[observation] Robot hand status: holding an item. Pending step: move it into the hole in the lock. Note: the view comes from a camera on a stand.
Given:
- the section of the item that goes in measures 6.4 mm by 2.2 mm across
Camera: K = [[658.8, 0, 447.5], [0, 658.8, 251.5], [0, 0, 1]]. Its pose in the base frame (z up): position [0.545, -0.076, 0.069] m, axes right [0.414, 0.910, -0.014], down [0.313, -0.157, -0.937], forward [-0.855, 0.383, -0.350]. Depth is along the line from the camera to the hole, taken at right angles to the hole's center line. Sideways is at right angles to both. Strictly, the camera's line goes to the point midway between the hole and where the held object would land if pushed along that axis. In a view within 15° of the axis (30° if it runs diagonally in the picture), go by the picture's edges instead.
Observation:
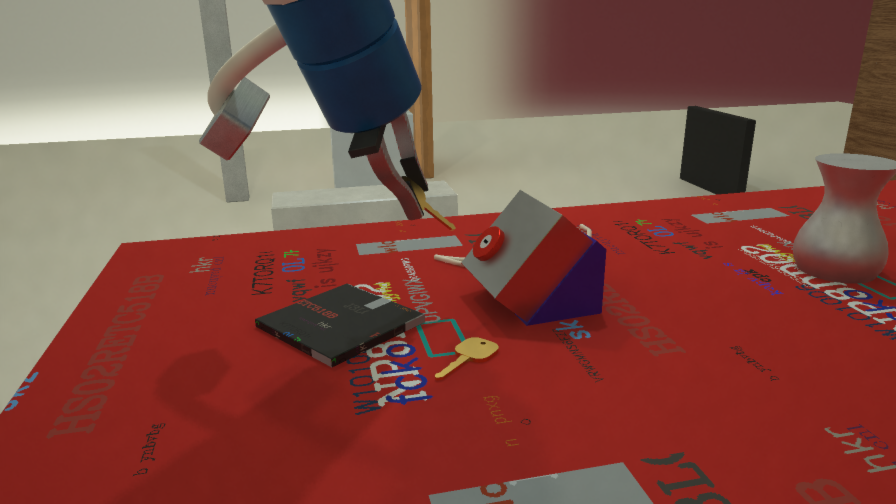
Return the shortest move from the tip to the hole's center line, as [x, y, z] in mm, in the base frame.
[1.0, 4.9, 5.5]
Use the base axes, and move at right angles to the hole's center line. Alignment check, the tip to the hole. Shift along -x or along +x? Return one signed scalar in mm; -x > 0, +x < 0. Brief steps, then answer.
Move down in the image ≈ -7.4 mm, along [-0.04, -0.67, -0.74]
Move farther from the camera ≈ -0.7 mm, along [-1.00, 0.09, -0.02]
x: -7.4 × -0.04 + -0.7 × -1.0 = 1.0 mm
So: -1.0
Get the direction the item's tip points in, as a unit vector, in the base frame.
[0.05, 0.73, -0.68]
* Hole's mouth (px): (485, 241)
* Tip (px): (454, 228)
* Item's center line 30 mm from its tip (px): (426, 206)
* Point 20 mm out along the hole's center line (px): (468, 227)
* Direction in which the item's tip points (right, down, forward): [0.70, 0.53, 0.47]
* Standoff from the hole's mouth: 28.3 mm
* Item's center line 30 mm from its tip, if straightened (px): (426, 206)
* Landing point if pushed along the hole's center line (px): (479, 248)
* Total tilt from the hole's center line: 2°
